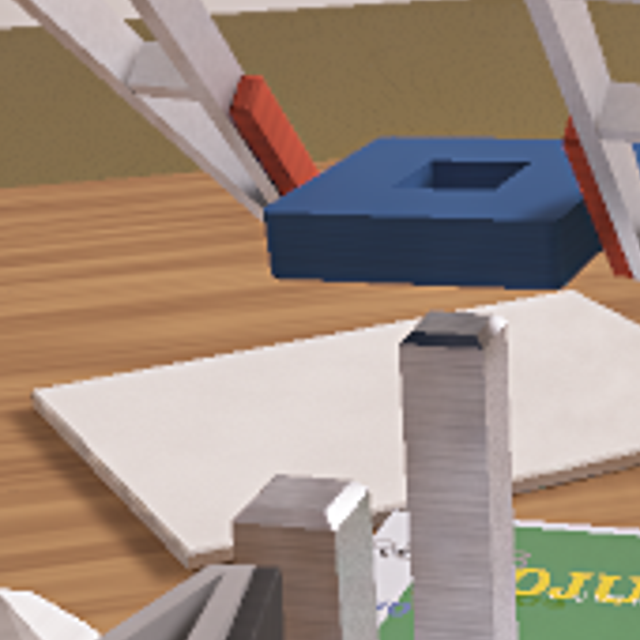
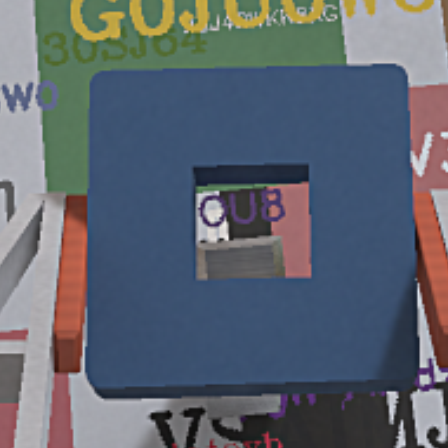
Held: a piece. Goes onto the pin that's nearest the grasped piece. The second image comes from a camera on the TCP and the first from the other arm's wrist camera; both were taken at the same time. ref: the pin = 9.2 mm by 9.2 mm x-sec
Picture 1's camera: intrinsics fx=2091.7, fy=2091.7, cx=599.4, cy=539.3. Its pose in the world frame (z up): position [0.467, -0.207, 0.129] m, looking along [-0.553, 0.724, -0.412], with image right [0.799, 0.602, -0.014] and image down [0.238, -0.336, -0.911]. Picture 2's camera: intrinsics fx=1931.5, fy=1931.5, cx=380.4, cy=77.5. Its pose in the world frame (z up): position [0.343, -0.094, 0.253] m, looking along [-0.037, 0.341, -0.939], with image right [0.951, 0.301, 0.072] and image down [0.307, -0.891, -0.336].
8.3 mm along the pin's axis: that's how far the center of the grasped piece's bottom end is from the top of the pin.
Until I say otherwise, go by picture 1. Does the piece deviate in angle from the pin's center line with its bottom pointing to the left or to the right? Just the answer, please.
right
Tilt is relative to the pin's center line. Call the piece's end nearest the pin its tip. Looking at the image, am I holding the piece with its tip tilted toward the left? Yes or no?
No
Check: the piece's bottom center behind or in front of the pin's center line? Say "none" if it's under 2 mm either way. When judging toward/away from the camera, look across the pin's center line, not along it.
none
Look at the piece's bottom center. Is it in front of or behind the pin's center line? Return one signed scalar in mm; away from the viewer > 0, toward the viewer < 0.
1.5
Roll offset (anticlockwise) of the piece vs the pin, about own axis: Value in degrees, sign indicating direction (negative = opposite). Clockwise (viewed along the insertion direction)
-5
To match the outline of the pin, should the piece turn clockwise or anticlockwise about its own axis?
anticlockwise
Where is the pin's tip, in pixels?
(452,322)
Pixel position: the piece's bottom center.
(467,240)
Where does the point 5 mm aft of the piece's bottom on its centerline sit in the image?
(463,193)
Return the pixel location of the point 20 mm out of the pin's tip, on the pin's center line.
(444,133)
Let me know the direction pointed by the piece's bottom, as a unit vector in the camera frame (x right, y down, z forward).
[0.06, 0.91, 0.41]
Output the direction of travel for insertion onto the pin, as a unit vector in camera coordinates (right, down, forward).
[0.01, 0.91, 0.41]
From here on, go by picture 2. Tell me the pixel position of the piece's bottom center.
(253,238)
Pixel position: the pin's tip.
(241,279)
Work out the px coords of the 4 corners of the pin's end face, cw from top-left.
(204,250), (272,243), (278,309), (210,316)
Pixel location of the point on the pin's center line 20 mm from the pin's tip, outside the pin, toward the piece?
(242,228)
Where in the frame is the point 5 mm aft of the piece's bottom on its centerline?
(251,226)
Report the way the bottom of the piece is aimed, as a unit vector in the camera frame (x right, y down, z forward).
[-0.03, 0.33, 0.95]
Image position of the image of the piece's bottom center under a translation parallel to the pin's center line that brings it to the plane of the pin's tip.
(252,259)
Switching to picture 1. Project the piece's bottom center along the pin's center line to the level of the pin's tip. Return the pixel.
(470,317)
